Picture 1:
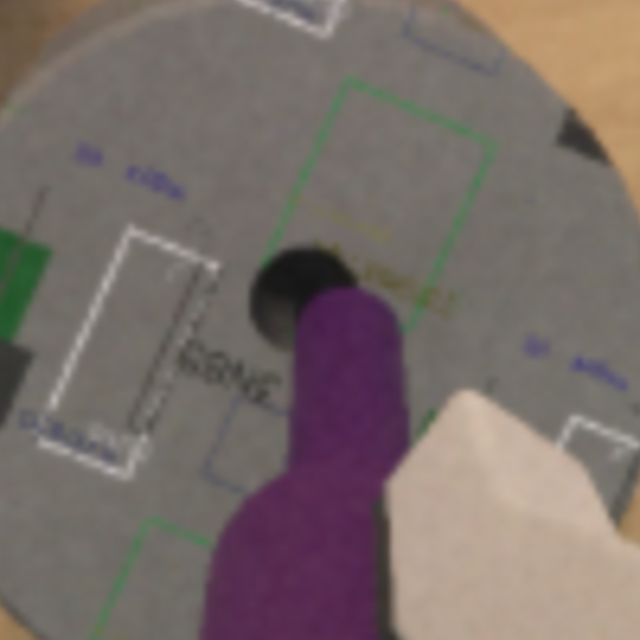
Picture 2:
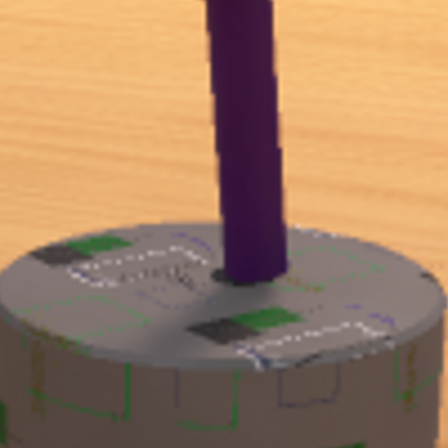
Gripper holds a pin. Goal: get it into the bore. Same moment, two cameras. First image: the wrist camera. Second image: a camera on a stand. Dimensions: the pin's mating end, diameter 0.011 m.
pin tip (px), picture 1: x=348, y=338
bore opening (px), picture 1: x=305, y=301
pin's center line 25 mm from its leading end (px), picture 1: x=348, y=442
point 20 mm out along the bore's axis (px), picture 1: x=313, y=358
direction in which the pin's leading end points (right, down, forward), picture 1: [0.00, -0.21, 0.98]
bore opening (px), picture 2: x=242, y=275
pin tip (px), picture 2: x=256, y=270
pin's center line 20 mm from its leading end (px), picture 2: x=249, y=160
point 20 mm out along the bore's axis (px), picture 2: x=246, y=166
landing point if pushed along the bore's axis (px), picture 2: x=255, y=284
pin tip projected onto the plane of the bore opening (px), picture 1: x=347, y=331

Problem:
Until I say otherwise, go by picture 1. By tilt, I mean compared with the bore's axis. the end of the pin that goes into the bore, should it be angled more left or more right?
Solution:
left

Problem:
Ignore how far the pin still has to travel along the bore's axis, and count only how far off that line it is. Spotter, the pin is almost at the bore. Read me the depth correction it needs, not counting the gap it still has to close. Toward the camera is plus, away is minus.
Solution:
+3.9 mm

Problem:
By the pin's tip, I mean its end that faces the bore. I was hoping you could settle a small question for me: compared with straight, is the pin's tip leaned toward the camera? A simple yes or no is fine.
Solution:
Yes

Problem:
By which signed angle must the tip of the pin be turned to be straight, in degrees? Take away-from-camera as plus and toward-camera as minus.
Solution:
+4.5°

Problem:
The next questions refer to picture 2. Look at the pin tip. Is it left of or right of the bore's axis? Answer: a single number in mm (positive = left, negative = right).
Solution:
-2.3

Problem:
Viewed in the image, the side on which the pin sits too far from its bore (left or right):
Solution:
Right
